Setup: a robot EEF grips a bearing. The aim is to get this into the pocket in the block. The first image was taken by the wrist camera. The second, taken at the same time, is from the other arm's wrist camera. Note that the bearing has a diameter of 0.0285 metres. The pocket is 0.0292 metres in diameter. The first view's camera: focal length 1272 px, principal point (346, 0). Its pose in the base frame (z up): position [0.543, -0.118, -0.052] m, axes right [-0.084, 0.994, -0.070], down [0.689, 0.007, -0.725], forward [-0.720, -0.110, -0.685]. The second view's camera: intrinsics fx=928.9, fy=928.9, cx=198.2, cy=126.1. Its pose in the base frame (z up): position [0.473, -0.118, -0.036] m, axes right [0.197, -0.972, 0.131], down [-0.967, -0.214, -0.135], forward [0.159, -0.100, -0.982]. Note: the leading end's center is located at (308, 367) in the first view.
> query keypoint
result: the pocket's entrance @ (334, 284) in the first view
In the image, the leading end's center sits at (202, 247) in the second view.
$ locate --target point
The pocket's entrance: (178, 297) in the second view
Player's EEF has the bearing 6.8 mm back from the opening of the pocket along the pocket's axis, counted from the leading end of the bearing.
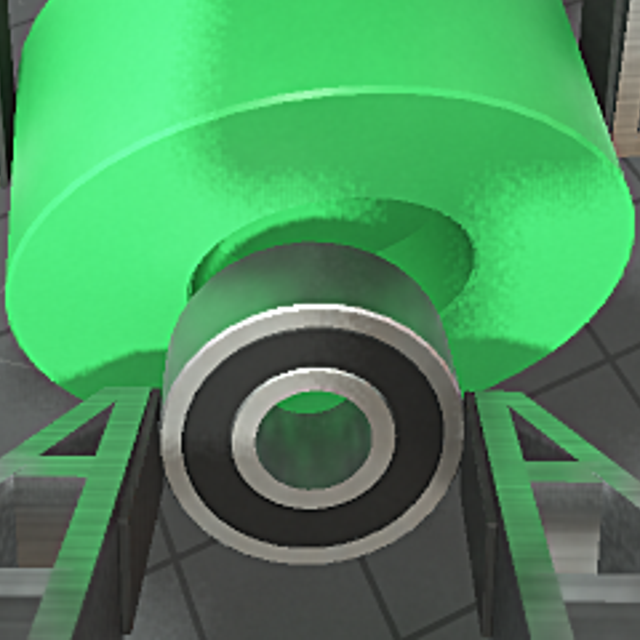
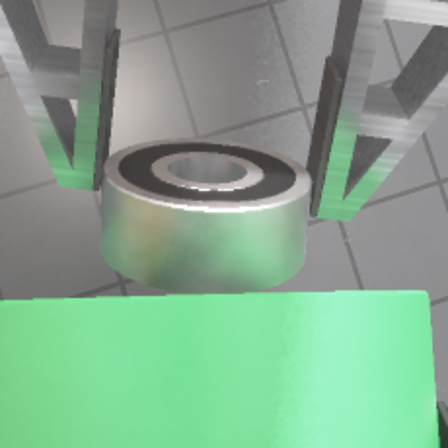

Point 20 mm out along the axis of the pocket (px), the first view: (363, 474)
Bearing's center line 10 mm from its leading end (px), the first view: (313, 430)
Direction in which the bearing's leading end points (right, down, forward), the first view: [-0.07, -0.31, 0.95]
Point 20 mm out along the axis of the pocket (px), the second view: (175, 150)
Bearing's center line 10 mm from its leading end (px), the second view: (206, 180)
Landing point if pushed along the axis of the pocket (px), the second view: (203, 297)
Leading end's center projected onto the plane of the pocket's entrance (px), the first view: (300, 308)
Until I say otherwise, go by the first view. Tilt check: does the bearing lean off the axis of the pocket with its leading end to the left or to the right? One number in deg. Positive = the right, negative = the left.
1
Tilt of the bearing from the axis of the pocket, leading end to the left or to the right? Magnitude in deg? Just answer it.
1 degree right
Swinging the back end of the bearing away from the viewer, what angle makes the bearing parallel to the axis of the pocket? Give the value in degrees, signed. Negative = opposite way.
28
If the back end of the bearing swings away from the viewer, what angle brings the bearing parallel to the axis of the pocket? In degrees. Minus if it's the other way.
28
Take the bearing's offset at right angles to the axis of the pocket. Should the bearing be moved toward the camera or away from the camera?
toward the camera
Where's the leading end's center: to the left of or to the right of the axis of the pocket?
Left
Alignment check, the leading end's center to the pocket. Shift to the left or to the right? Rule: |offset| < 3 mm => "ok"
Right
